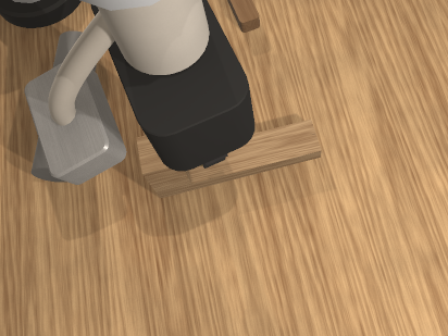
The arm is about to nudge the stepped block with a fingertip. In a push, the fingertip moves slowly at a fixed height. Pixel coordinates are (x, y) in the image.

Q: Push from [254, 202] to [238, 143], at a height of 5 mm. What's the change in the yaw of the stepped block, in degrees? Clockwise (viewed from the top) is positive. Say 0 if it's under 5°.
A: -34
